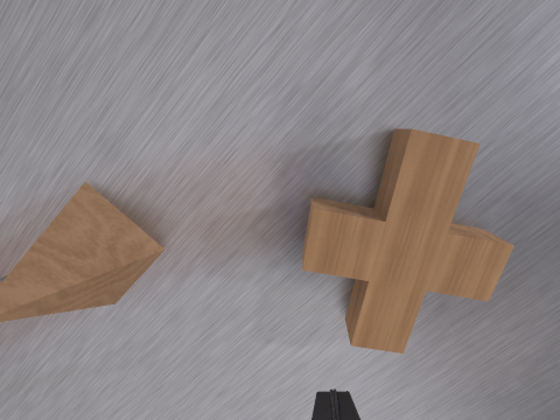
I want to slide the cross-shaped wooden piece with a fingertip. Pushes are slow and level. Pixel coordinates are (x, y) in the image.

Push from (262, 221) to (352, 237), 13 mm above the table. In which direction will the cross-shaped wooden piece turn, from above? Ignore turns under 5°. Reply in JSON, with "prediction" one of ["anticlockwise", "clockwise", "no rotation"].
{"prediction": "no rotation"}
